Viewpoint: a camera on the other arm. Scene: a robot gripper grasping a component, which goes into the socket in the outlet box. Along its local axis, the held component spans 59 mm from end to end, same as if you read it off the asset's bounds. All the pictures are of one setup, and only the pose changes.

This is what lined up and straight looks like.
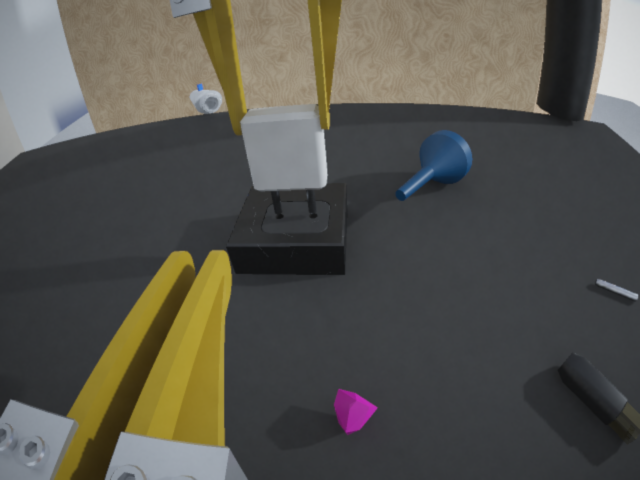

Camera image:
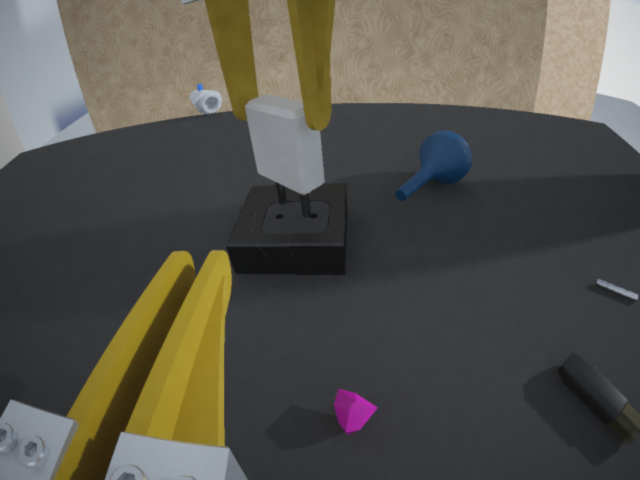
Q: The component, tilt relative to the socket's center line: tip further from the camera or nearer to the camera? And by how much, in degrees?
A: 0°

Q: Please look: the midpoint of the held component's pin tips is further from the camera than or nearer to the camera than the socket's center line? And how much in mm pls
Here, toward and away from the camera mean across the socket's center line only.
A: Nearer, 4.2 mm

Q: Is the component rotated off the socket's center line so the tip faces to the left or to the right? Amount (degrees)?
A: 0°

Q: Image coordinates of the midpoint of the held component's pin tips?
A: x=294, y=209

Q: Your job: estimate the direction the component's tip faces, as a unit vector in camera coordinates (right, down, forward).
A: [0.08, 0.75, 0.65]

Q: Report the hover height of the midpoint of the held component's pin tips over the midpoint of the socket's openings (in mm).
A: 7.8 mm

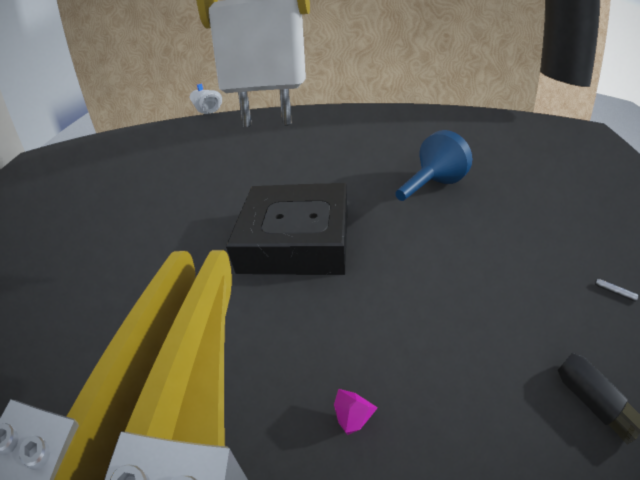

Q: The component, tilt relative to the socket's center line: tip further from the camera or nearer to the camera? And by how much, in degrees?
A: Nearer, 2°

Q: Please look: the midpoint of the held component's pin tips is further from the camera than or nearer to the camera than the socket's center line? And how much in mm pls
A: Nearer, 2.0 mm

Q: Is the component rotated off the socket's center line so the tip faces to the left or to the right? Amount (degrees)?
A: Left, 3°

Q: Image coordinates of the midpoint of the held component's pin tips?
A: x=266, y=125

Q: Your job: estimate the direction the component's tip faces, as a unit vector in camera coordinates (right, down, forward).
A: [0.04, 0.78, 0.62]

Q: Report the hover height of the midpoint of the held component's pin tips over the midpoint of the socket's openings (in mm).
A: 56.0 mm

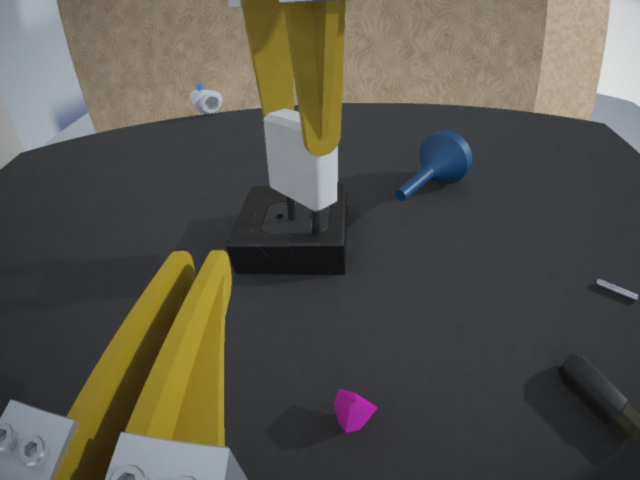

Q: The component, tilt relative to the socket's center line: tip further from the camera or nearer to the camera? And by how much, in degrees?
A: Nearer, 3°

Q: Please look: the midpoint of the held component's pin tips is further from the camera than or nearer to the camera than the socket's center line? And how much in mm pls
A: Nearer, 10.1 mm

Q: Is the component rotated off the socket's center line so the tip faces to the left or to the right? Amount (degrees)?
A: Left, 4°

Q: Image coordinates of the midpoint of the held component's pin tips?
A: x=303, y=225

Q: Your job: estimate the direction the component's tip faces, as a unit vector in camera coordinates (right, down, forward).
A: [0.02, 0.80, 0.60]

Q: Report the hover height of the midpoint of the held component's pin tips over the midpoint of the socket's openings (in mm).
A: 0.5 mm

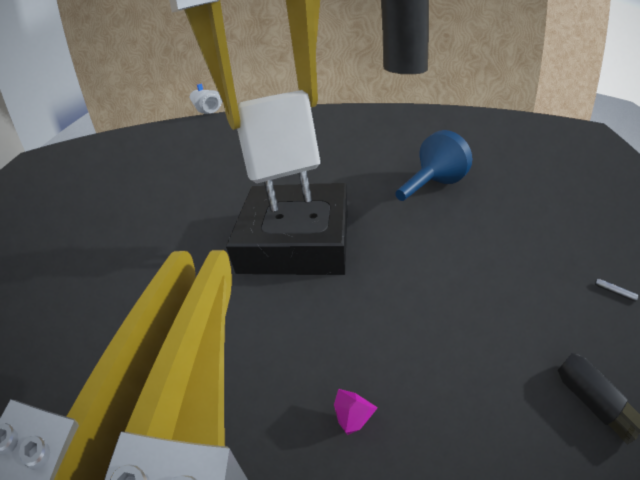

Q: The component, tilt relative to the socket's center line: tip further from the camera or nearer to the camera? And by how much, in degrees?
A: Nearer, 18°

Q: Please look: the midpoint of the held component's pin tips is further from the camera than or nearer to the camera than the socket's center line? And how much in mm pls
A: Nearer, 1.0 mm

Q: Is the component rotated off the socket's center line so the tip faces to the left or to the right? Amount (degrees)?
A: Right, 3°

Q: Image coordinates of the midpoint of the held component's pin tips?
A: x=291, y=206

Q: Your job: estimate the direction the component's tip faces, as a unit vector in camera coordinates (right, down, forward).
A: [0.17, 0.90, 0.40]

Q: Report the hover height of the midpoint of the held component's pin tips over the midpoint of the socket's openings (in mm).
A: 7.8 mm

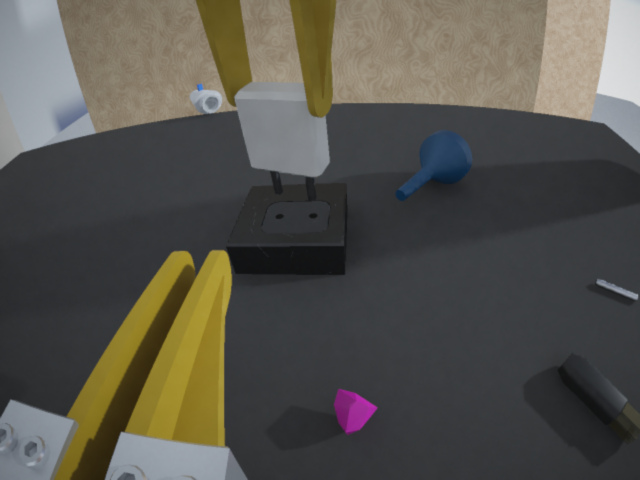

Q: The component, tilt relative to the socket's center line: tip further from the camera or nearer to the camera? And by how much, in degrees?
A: Further, 5°

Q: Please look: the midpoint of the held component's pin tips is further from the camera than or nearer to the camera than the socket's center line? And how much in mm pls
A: Nearer, 5.6 mm

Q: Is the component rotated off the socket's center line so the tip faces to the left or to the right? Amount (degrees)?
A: Right, 1°

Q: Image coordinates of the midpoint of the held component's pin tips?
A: x=295, y=195

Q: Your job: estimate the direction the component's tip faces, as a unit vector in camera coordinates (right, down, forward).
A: [0.09, 0.69, 0.72]

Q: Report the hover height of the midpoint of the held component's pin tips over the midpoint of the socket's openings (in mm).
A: 16.9 mm

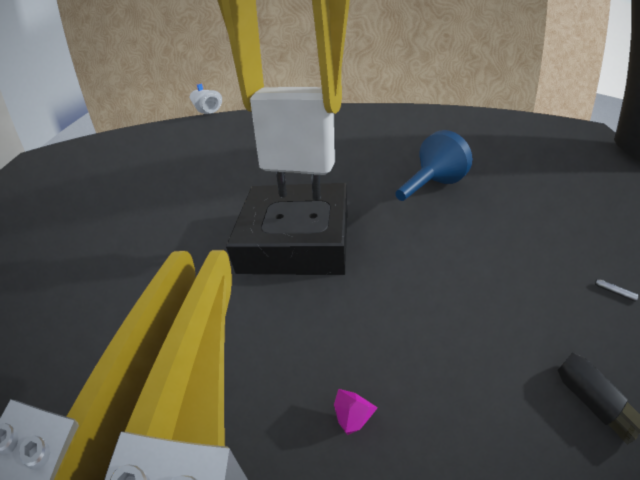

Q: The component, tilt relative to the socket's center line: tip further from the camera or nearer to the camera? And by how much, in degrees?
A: Nearer, 1°

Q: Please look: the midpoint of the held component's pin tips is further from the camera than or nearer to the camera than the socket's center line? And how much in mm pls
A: Further, 2.0 mm

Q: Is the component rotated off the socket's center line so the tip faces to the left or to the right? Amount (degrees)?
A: Left, 3°

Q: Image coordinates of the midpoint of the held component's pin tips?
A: x=299, y=197

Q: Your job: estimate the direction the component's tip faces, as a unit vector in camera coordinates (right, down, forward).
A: [0.04, 0.77, 0.63]

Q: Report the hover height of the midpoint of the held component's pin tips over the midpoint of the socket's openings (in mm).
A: 10.7 mm

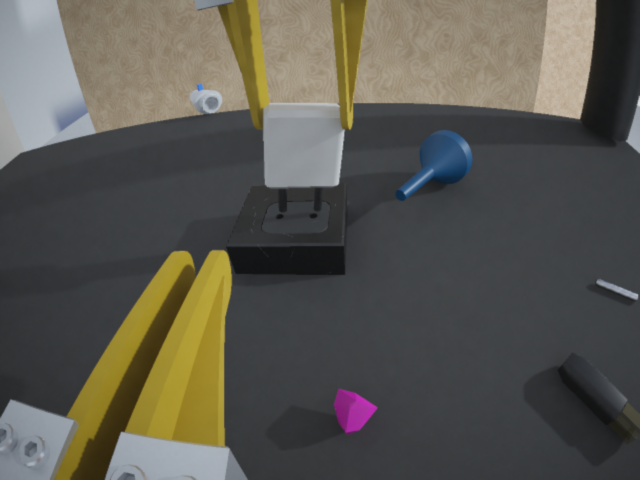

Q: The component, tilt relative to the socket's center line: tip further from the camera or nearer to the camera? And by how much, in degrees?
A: Further, 1°

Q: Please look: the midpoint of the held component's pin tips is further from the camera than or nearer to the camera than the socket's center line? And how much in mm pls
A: Nearer, 0.4 mm

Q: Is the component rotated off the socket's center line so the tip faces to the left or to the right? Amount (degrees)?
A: Left, 8°

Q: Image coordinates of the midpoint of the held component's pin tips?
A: x=300, y=210

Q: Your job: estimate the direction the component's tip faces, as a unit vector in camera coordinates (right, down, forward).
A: [-0.06, 0.75, 0.66]

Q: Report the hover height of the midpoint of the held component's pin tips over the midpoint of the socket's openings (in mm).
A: 3.8 mm
